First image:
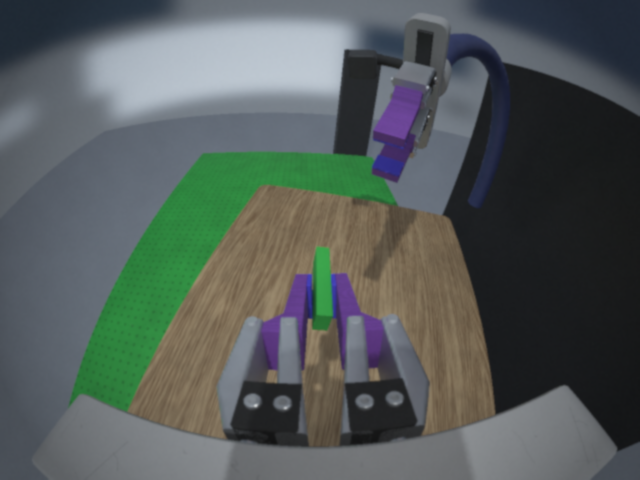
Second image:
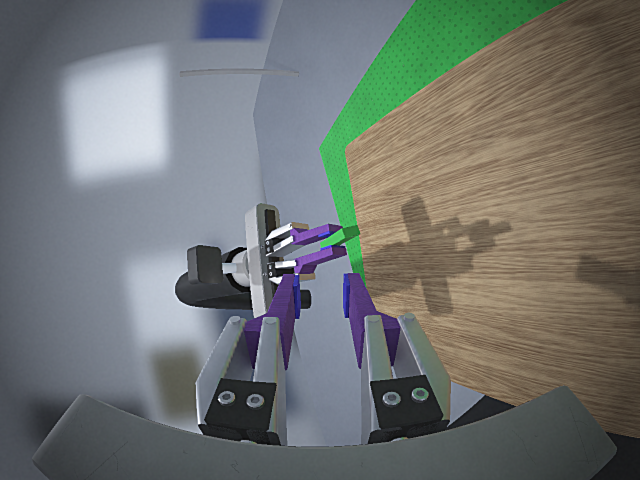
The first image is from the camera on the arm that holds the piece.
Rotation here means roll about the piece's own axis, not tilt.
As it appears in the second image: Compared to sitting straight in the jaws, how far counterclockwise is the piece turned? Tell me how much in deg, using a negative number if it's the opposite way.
10
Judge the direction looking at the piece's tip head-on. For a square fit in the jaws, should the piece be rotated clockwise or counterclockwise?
Clockwise
